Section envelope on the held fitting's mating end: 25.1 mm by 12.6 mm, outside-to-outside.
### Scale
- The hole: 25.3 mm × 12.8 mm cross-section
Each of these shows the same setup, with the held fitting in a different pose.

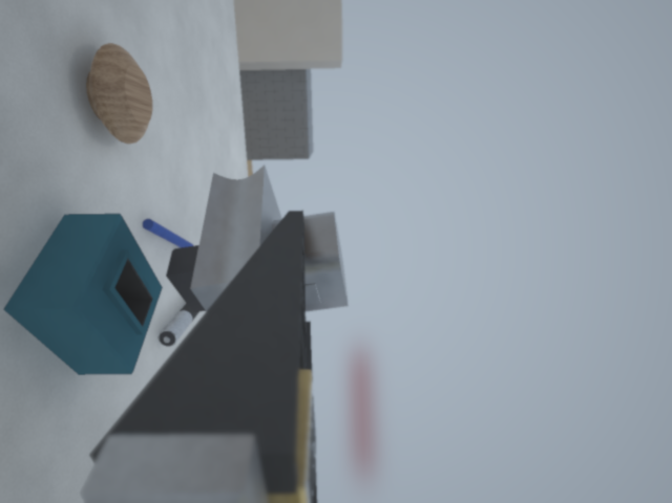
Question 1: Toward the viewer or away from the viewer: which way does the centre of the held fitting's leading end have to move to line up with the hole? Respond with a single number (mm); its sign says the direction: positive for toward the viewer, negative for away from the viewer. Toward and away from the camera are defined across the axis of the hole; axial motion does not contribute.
3

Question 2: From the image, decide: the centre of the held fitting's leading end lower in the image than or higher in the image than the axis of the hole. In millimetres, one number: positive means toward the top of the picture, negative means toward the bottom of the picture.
4

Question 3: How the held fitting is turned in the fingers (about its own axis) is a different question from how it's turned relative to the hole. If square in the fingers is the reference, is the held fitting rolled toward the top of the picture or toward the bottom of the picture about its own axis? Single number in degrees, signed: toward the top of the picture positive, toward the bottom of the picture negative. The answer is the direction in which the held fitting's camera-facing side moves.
-16

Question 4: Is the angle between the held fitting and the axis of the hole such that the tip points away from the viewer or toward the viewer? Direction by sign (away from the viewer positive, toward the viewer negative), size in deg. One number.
3

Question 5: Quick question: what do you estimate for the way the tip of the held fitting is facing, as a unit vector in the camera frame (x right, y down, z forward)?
[-0.99, 0.14, 0.06]

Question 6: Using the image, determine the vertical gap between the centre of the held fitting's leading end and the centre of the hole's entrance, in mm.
17

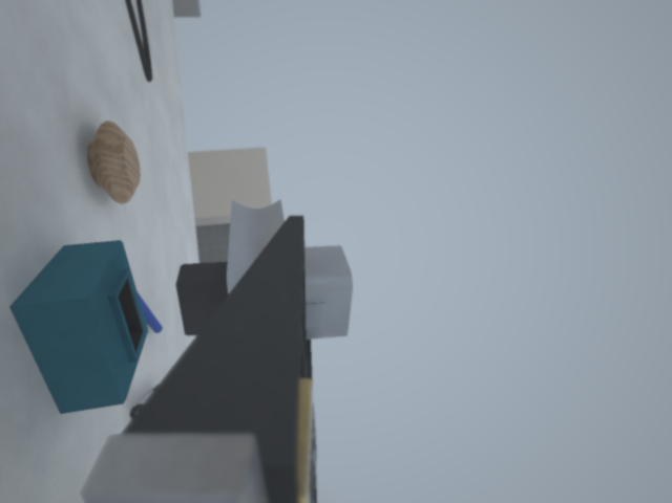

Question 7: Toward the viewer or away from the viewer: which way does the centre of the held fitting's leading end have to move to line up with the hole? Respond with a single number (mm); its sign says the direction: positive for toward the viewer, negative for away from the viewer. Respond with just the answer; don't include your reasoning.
-5

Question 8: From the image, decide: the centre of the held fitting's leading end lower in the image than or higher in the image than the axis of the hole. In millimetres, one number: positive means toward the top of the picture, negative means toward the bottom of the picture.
3

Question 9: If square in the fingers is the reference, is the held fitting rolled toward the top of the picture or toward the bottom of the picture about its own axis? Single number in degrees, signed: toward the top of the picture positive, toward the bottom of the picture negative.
0

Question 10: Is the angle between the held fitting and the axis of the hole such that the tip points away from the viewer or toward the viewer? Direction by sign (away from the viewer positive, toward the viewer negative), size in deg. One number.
-1

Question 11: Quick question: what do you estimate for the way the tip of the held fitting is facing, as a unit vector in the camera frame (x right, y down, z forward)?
[-0.98, 0.04, -0.18]

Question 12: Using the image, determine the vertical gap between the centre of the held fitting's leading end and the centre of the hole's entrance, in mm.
20
